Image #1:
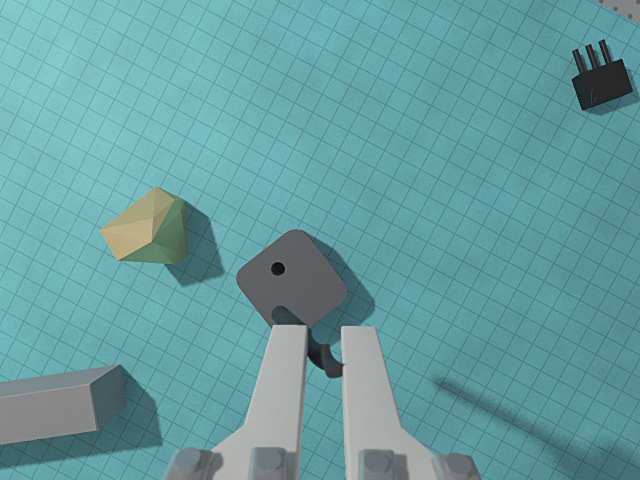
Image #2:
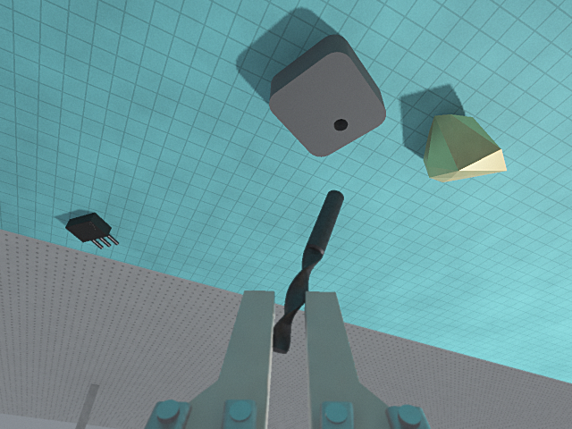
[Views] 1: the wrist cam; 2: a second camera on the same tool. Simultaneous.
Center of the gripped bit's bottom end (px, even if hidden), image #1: (279, 313)
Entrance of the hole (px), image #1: (278, 268)
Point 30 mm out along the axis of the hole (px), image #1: (271, 274)
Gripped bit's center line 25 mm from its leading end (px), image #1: (295, 329)
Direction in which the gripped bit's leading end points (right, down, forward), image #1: [-0.31, -0.04, 0.95]
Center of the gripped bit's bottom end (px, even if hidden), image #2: (336, 195)
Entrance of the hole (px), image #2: (340, 125)
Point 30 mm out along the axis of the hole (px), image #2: (345, 160)
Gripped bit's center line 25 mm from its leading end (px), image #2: (318, 240)
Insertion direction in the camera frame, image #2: [0.02, -0.74, 0.67]
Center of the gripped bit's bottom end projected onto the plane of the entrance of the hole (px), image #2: (327, 105)
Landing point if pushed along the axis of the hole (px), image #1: (292, 290)

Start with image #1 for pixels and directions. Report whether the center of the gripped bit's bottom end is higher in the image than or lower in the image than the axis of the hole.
Lower

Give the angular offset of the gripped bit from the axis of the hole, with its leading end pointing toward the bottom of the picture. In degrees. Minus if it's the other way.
-1

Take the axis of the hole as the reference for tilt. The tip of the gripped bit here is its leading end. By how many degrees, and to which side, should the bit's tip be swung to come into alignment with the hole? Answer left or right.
19 degrees, right
